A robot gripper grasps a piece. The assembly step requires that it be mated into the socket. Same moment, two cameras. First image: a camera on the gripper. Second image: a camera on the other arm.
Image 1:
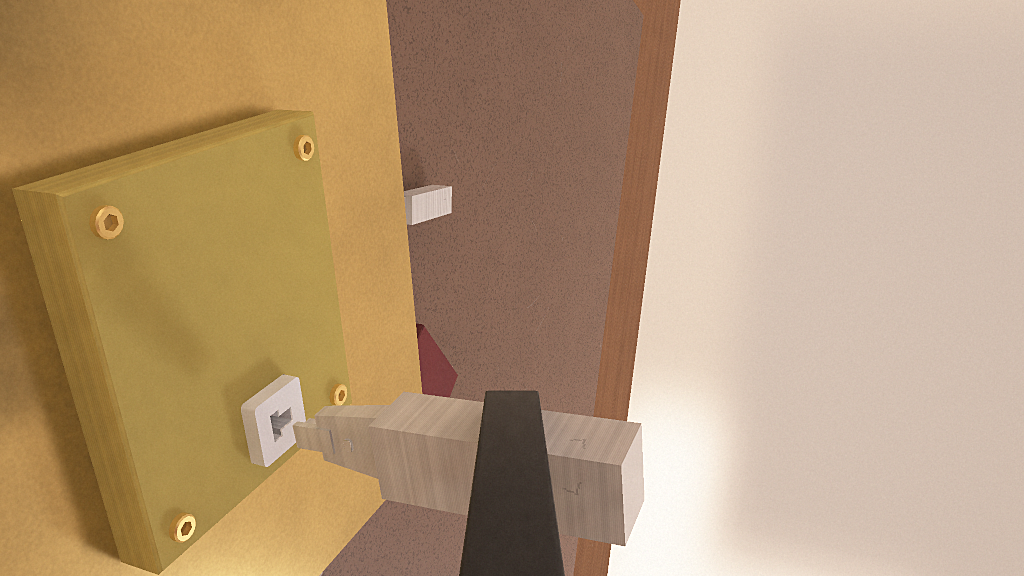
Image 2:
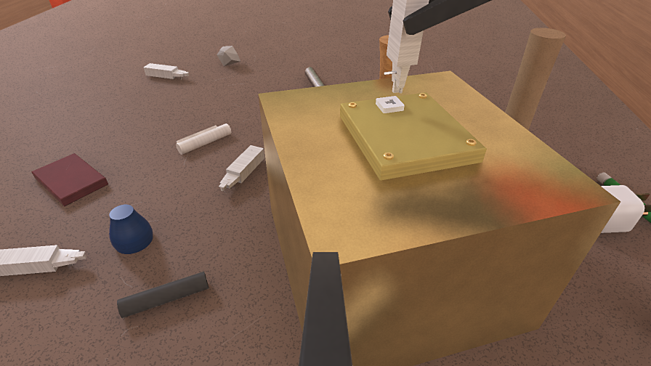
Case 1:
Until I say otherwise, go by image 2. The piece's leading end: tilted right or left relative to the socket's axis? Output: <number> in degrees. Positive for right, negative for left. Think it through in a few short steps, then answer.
Leading end at (396, 91)
30 mm back along its center line: (404, 38)
If it were straight, that would be at (403, 36)
The difference has a component of 1.3 px right
At about 2.02 px/mm, that's 1.3 / 2.02 = 0.6 mm
Its tail end leans asin(0.6 / 30) = 1° that way, so its leading end points left
Final answer: -1

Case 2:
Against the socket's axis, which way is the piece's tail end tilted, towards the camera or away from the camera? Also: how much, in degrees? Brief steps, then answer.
If it were straight, the piece would be seen about 65° from end-on
It's seen about 61° from end-on
Its tail end leans 65 - 61 = 4° towards the camera, so its leading end points away from the camera
Final answer: 4 degrees towards

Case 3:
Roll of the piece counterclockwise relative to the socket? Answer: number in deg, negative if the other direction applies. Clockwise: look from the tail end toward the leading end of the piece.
0

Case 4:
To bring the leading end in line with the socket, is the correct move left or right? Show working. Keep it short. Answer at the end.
Leading end at (396, 91), socket at (390, 102)
Gap along the axis ≈ 6.6 mm
Pushed straight in, it lands at (395, 102)
Its miss has a component of 5.1 px right
Scale that way ≈ 1.8 px/mm
Offset = 5.1 / 1.8 = 2.8 mm
Final answer: left
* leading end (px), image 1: (302, 429)
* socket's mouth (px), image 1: (282, 421)
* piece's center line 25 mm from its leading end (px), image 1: (426, 449)
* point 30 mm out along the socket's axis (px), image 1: (426, 454)
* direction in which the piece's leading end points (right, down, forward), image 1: [-0.92, -0.06, 0.39]
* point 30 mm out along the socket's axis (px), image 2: (396, 49)
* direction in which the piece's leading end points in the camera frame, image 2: [-0.01, 0.73, 0.68]
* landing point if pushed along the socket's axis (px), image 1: (272, 422)

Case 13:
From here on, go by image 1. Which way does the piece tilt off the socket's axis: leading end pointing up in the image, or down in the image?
down
